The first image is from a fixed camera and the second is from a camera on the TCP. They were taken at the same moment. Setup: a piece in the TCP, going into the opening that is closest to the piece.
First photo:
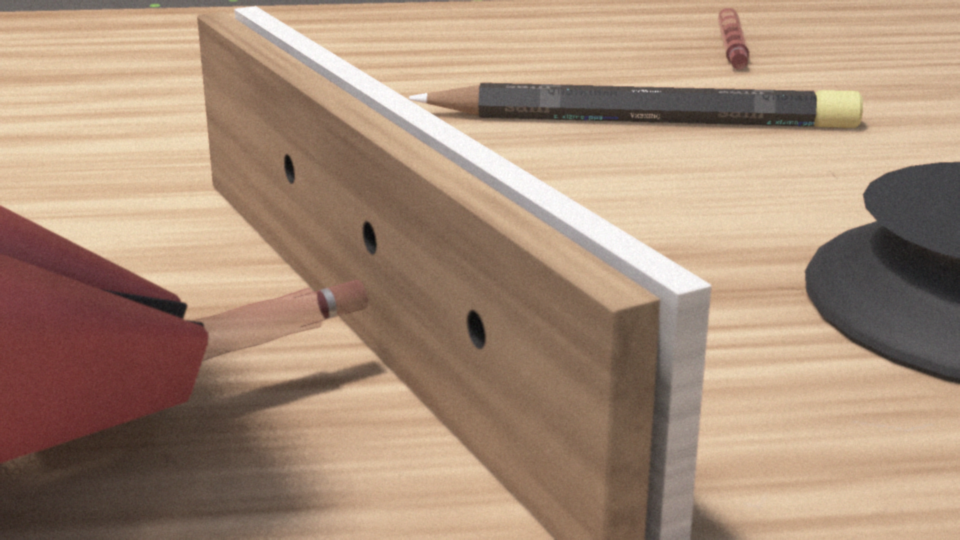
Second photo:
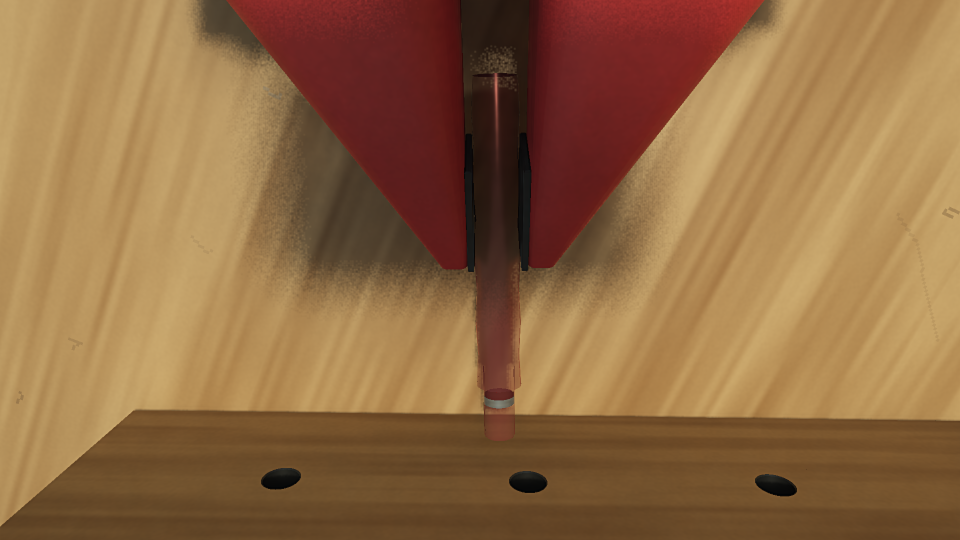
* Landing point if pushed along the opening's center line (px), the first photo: [381, 289]
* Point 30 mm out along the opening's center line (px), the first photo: [199, 272]
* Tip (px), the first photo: [361, 294]
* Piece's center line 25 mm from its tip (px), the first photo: [222, 333]
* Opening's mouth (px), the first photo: [369, 238]
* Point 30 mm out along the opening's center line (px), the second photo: [534, 298]
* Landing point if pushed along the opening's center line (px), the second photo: [499, 454]
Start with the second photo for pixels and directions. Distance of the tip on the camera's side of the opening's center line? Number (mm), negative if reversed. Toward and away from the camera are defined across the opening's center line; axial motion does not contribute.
-7.7
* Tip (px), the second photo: [499, 434]
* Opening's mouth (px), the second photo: [528, 481]
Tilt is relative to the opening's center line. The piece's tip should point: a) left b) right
a
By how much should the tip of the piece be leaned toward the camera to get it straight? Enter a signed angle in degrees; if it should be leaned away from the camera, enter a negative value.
-2°
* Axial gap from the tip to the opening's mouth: 3.7 mm
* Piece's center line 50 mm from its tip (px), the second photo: [495, 128]
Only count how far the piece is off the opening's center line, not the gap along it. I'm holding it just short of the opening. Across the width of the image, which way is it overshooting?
To the left.
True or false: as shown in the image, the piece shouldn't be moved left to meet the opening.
True
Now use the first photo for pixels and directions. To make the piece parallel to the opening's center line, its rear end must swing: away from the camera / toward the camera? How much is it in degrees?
0 deg
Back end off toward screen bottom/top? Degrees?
Toward screen bottom, 3°
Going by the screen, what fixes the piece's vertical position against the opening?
Bring it higher
